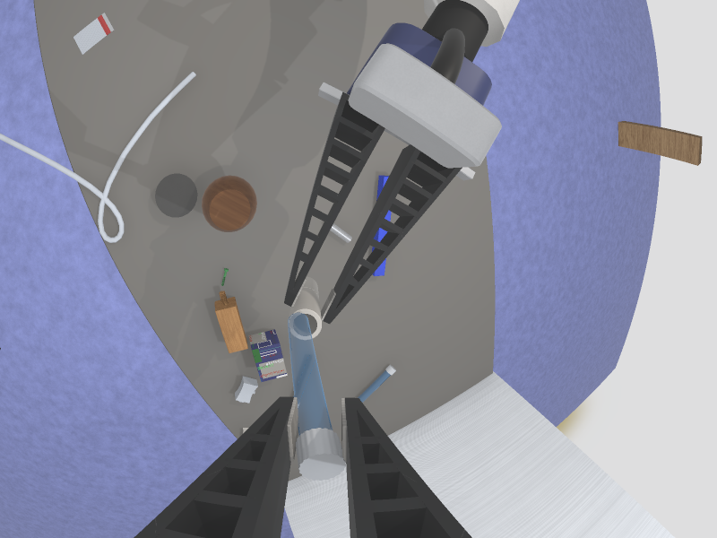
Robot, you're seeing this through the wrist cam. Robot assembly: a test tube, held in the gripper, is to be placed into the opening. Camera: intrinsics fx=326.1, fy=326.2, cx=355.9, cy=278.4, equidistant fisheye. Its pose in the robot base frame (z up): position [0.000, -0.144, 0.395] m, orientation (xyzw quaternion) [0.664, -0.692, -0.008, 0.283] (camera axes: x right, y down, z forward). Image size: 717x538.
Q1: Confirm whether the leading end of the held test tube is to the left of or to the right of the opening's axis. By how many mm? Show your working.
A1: Leading end at [298, 321], opening at [305, 325]
Gap along the axis ≈ 0.9 mm
Pushed straight in, it lands at [298, 320]
Its miss has a component of 7.2 px to the left
Scale that way ≈ 1.77 px/mm
Offset = 7.2 / 1.77 = 4.1 mm
Answer: 4.1 mm left
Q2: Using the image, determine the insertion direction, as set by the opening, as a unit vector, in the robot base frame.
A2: [-0.17, -0.25, -0.95]
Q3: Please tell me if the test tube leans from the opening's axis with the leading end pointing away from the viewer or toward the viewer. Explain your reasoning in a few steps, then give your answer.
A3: If it were straight, the test tube would be seen about 21° from end-on
It's seen about 28° from end-on
Its back end leans 28 - 21 = 7° away from the viewer, so its leading end points toward the viewer
Answer: toward
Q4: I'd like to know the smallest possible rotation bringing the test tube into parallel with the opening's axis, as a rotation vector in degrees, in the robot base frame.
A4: [-5, 7, -1]
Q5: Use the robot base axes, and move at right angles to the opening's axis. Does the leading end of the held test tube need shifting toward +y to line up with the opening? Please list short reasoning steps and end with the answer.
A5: Move to the right ≈ 4.1 mm, along [-0.08, -0.96, 0.26]
Move away from the viewer ≈ 2.5 mm, along [-0.98, 0.12, 0.15]
y: 4.1 × -0.96 + 2.5 × 0.12 = -3.6 mm
Answer: no
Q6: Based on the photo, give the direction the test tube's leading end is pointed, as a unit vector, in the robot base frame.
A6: [-0.05, -0.17, -0.98]
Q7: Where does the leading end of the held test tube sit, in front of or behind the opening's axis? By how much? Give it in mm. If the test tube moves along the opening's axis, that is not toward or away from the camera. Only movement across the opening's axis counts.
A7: 2.5 mm in front
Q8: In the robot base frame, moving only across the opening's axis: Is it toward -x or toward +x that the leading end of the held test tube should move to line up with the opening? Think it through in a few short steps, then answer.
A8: Move to the right ≈ 4.1 mm, along [-0.08, -0.96, 0.26]
Move away from the viewer ≈ 2.5 mm, along [-0.98, 0.12, 0.15]
x: 4.1 × -0.08 + 2.5 × -0.98 = -2.8 mm
Answer: -x
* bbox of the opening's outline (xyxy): [292, 313, 317, 336]
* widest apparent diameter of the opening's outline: 24 px
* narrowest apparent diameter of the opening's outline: 22 px
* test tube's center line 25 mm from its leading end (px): [301, 344]
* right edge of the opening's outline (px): [317, 325]
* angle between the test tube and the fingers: 16 degrees
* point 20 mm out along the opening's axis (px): [304, 339]
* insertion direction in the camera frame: [-0.14, -0.24, 0.96]
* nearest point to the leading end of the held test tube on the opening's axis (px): [305, 325]
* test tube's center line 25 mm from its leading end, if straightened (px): [296, 339]
